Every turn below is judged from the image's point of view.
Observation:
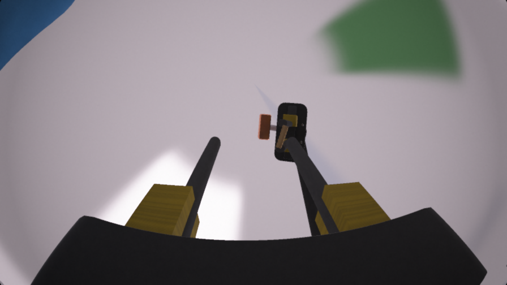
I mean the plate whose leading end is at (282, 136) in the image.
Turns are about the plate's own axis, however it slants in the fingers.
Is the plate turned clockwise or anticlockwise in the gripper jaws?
Clockwise
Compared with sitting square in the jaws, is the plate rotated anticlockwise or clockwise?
Clockwise
